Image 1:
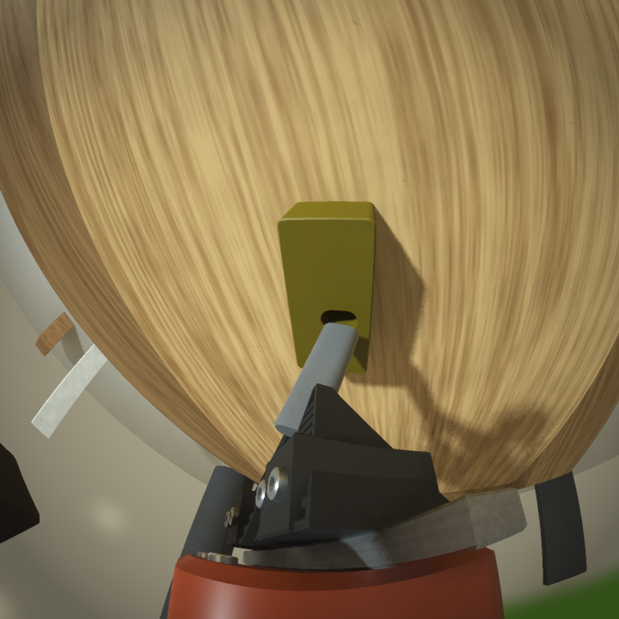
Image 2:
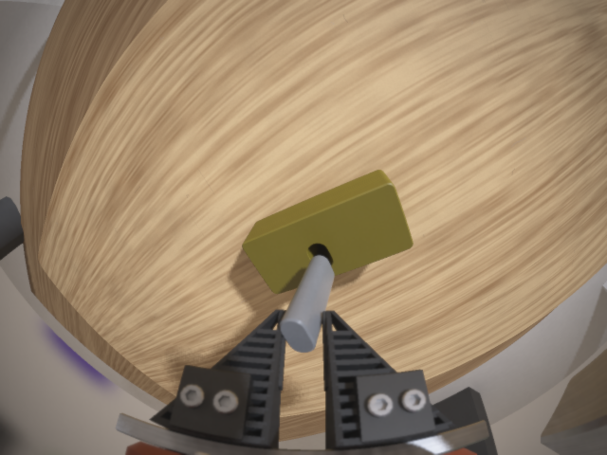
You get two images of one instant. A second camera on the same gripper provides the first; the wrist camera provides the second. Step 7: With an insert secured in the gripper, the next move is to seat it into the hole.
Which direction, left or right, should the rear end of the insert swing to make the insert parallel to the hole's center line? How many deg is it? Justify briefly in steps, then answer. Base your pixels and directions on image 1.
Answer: Leading end at (341, 331)
30 mm back along its center line: (314, 392)
If it were straight, that would be at (330, 392)
The difference has a component of 15.3 px left
At about 3.09 px/mm, that's 15.3 / 3.09 = 5.0 mm
Its rear end leans asin(5.0 / 30) = 10° that way, so its leading end points right
Answer: 10 deg right
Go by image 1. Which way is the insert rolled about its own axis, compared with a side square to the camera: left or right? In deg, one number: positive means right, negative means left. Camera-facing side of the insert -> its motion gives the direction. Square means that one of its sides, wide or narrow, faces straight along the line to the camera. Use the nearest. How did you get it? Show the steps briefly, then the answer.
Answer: Across its leading end, its midline runs from (325, 328) to (357, 334)
Square to the camera, that would run from (326, 325) to (356, 338)
So it's rolled about 17° left
Answer: -17
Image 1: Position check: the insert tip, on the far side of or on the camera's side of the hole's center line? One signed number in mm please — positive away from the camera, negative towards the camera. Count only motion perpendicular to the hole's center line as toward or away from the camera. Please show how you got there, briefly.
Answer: Image 1: leading end at (341, 331), hole at (338, 320)
Image 2: leading end at (322, 269), hole at (320, 257)
Let g be the gap along the axis, d the offset away from image 1's camera, and s the offset to the right in image 1
s ≈ 1.8 mm
In image 1 it looks 4.2 mm out along the axis: 0.63 g + 0.78 d - 0.01 s = 4.2
In image 2 it looks 1.5 mm across the axis (right is positive): -0.94 d + 0.35 s = 1.5
Solving: g = 7.8 mm, d = -0.9 mm
Answer: -0.9
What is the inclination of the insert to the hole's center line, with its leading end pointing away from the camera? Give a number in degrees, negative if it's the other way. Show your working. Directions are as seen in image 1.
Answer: If it were straight, the insert would be seen about 41° from end-on
It's seen about 46° from end-on
Its rear end leans 46 - 41 = 5° away from the camera, so its leading end points towards the camera
Answer: -5
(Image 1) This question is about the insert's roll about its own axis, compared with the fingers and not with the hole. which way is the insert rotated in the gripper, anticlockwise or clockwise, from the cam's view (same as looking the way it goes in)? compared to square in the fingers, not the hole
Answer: anticlockwise
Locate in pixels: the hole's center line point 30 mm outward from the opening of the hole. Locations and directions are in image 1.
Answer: (328, 374)
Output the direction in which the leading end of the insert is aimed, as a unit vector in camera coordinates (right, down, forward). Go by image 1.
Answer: [0.36, -0.61, 0.70]
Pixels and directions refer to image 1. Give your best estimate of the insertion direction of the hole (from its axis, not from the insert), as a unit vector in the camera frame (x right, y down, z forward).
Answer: [0.20, -0.59, 0.79]
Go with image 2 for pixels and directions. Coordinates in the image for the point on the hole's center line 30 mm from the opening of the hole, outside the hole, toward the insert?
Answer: (316, 299)
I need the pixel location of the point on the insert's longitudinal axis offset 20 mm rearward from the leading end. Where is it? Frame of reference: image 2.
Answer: (313, 292)
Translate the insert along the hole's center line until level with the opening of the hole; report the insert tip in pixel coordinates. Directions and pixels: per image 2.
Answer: (323, 259)
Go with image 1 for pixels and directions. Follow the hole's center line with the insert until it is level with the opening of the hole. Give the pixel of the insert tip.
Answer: (343, 319)
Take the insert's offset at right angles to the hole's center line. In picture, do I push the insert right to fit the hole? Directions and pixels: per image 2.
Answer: No
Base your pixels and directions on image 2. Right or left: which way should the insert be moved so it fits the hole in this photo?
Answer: left
